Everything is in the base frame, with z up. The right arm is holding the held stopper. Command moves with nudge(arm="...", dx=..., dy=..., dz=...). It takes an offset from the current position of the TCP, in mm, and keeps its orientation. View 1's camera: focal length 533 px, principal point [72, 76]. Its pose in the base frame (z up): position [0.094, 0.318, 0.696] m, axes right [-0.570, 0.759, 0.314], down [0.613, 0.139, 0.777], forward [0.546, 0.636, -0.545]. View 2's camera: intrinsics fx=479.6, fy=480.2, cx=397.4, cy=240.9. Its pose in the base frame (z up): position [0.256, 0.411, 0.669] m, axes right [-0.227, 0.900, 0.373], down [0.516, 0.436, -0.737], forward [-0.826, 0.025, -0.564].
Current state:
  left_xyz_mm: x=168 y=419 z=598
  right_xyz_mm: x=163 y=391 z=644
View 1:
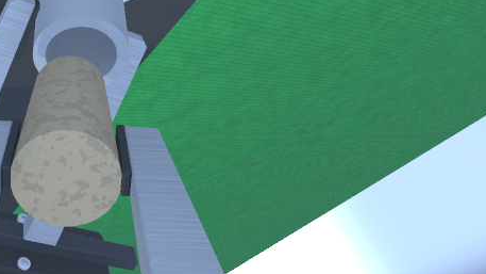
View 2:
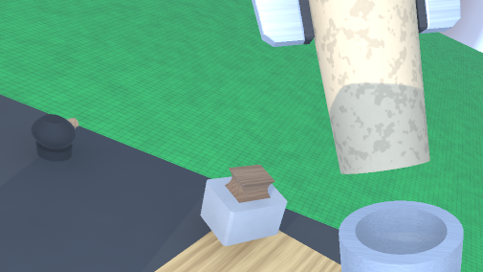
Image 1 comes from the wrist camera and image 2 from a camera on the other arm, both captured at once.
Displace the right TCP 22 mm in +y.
nudge(arm="right", dx=0, dy=22, dz=0)
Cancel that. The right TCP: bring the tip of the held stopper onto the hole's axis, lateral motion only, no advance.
nudge(arm="right", dx=-1, dy=3, dz=1)
